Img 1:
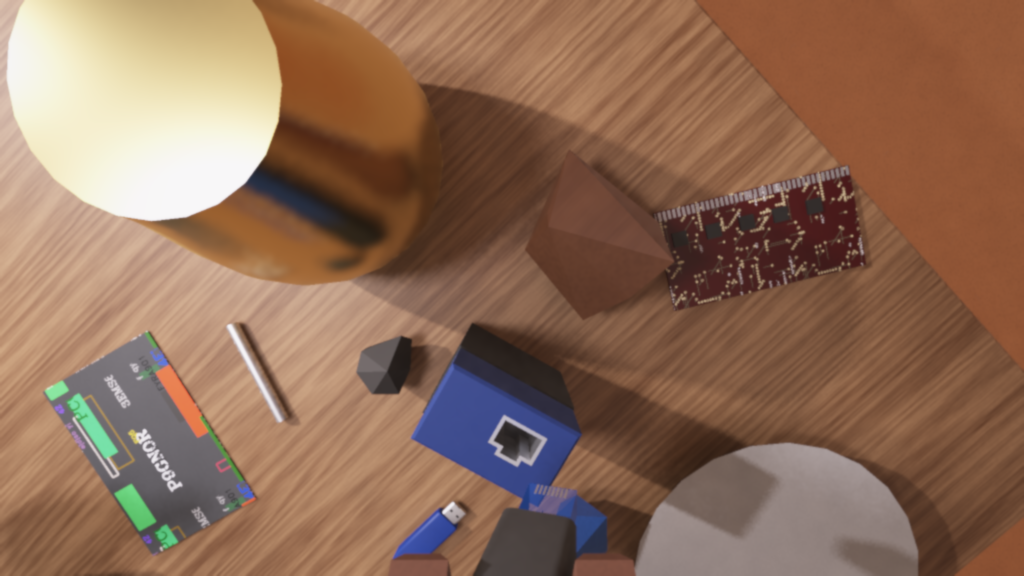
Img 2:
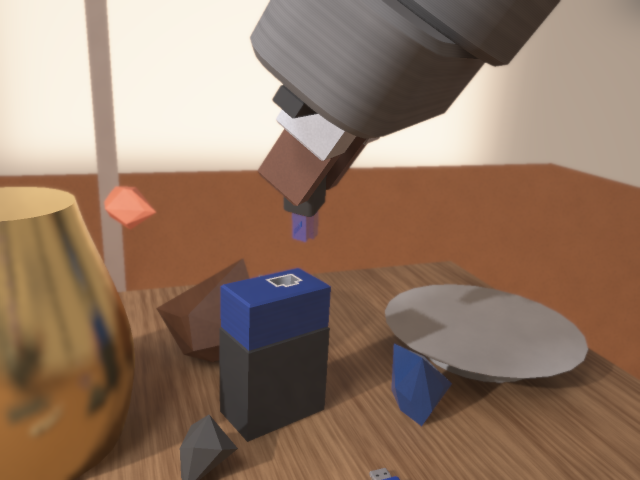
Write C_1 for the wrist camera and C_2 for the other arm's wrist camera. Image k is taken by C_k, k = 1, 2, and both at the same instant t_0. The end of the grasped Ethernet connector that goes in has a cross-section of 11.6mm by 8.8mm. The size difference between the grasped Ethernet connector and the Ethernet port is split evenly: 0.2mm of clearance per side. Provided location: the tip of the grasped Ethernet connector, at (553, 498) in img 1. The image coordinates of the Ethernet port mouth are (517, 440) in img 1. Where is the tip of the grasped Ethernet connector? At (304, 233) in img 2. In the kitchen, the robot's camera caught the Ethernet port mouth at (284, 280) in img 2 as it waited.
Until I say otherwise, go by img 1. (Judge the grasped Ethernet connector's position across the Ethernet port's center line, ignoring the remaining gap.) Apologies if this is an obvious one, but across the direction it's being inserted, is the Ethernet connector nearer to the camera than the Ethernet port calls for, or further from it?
further
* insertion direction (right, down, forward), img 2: [-0.05, 0.94, 0.32]
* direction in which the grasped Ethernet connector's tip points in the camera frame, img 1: [0.28, -0.17, 0.94]
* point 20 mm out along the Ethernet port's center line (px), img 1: (518, 475)
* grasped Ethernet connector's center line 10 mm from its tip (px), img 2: (304, 215)
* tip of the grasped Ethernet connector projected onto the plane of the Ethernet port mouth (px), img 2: (302, 276)
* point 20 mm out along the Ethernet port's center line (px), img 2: (285, 238)
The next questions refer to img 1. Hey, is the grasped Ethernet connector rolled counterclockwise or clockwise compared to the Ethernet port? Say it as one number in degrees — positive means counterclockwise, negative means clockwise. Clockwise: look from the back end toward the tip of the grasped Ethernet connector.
30
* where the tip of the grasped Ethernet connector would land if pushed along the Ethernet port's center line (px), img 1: (546, 458)
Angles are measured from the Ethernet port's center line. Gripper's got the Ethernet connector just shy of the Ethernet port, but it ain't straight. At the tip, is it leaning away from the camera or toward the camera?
Toward
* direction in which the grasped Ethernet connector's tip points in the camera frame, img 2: [-0.02, 0.81, 0.58]
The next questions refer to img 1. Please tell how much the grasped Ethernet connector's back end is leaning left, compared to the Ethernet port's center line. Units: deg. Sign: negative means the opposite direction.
17
